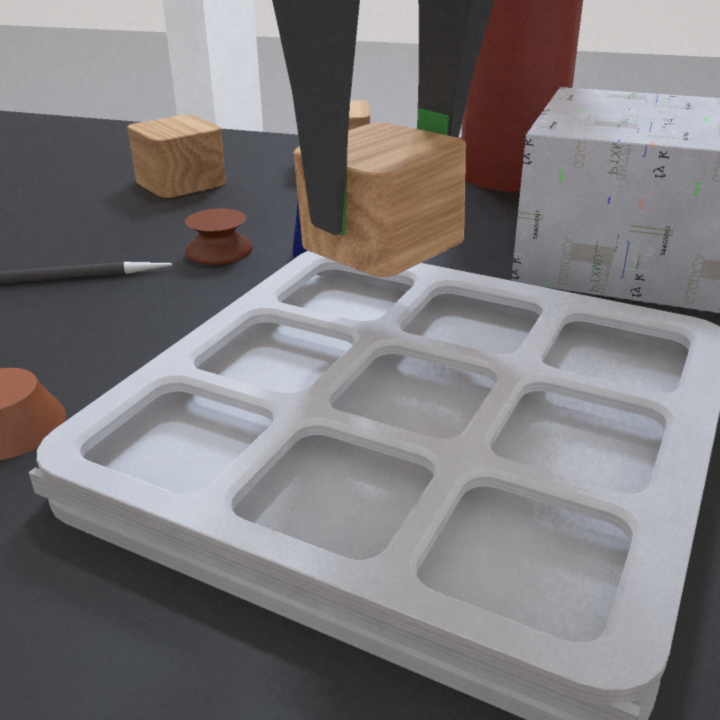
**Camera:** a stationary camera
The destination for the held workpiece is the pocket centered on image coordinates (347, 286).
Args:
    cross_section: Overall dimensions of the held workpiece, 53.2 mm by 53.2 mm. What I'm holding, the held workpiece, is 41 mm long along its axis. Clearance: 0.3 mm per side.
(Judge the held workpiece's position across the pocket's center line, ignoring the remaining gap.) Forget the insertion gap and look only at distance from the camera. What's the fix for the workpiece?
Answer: Move it away from the camera.
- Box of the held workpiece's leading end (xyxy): [297, 211, 469, 280]
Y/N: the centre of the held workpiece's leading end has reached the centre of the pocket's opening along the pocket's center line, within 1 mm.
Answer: No
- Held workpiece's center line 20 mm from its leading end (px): [381, 197]
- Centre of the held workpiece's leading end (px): [383, 242]
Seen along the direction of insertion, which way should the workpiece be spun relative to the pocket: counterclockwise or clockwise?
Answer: It should be spun counterclockwise.
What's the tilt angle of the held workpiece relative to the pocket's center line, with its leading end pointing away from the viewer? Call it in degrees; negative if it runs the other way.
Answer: 0
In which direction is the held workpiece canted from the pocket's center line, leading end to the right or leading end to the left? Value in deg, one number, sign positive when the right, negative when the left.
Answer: 2
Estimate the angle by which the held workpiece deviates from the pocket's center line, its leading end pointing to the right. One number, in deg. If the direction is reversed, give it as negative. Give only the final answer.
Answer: 2
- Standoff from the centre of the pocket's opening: 35.9 mm
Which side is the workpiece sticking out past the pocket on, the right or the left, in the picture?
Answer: right
